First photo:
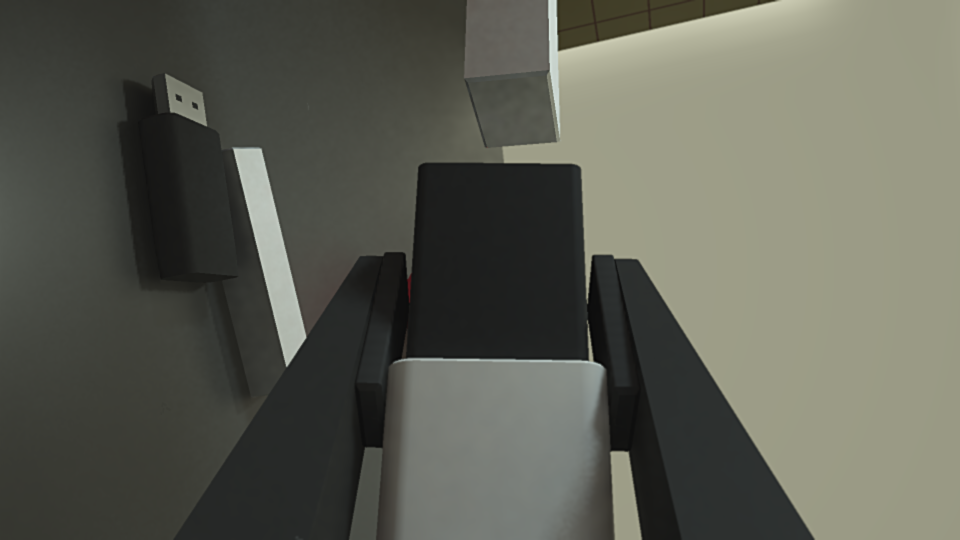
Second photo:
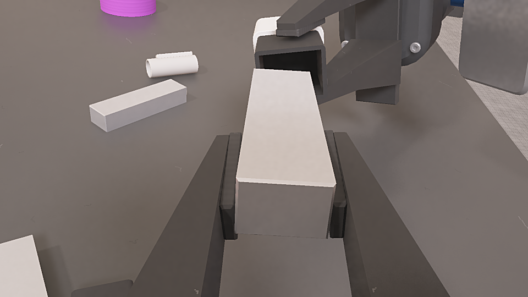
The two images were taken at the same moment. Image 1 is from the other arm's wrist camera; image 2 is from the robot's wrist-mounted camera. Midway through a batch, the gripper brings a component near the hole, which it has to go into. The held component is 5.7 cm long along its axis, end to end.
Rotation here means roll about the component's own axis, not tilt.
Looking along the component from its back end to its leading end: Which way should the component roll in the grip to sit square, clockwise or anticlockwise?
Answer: anticlockwise
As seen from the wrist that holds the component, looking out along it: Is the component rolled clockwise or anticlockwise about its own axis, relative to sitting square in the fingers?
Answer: clockwise
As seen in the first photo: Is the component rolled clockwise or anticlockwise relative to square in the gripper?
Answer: anticlockwise
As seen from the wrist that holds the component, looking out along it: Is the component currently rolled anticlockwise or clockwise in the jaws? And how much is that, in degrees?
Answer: clockwise, 5°
